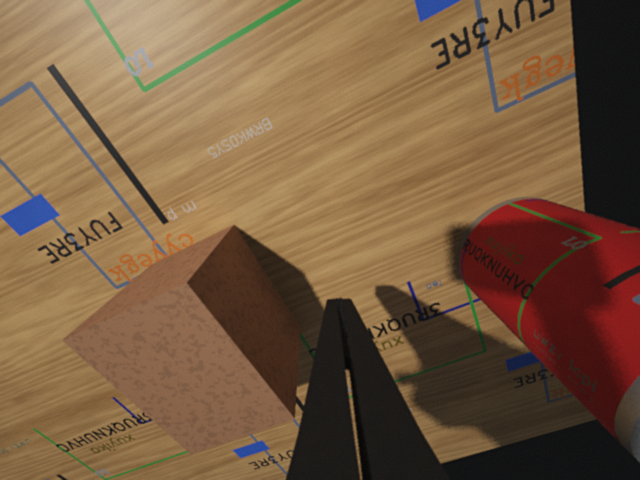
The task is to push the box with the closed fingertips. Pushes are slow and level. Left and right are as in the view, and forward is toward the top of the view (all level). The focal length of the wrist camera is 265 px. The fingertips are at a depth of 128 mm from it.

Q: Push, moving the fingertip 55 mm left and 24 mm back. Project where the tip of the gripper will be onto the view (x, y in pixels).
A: (230, 343)

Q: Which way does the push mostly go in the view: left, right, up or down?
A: left

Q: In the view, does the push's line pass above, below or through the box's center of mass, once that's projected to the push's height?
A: Through it

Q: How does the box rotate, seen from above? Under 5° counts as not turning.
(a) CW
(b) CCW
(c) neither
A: c

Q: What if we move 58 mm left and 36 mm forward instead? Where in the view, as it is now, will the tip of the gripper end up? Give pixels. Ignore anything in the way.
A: (203, 235)

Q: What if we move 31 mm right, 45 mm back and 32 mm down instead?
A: (379, 329)

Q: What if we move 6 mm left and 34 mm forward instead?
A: (326, 237)

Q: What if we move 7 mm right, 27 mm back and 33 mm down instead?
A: (343, 306)
